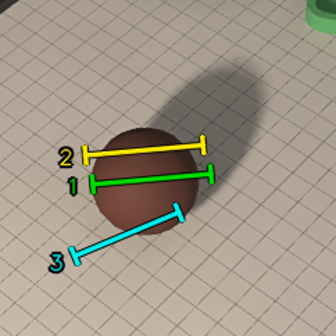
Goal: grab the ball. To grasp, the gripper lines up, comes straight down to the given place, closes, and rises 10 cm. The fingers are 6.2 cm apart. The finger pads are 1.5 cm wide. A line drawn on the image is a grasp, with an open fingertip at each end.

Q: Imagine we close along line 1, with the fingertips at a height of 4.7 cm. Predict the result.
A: It slips out of the fingers as they lift.
